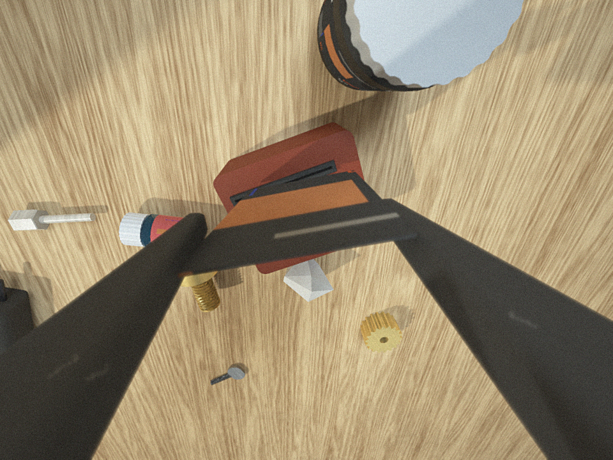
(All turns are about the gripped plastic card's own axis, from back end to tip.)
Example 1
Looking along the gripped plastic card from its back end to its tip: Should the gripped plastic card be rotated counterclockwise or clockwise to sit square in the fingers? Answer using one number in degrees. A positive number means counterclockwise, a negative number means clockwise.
-8

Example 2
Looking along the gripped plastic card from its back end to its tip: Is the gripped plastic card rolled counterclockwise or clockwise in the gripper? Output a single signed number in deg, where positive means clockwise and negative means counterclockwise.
-8

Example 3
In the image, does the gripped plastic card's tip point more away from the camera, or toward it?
Away

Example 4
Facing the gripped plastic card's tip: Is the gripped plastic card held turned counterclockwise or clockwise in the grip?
Clockwise
